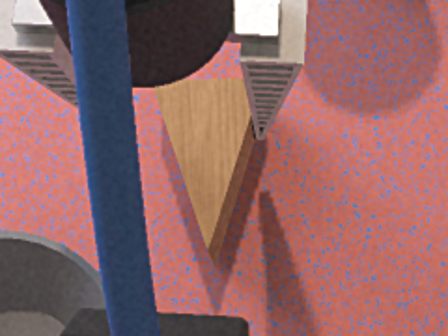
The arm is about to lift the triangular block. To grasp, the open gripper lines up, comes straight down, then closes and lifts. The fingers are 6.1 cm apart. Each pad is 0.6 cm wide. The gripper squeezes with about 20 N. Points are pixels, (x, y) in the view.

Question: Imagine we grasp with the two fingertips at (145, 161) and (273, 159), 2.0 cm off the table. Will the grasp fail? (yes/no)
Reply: no
